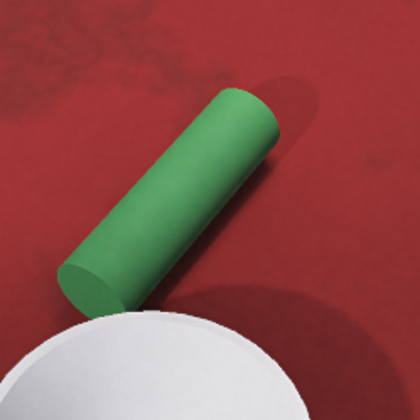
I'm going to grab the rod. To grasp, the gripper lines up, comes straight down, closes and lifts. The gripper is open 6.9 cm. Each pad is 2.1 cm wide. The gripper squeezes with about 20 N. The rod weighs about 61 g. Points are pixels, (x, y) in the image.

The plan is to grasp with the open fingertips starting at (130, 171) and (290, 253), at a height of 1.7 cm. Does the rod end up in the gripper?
Yes.
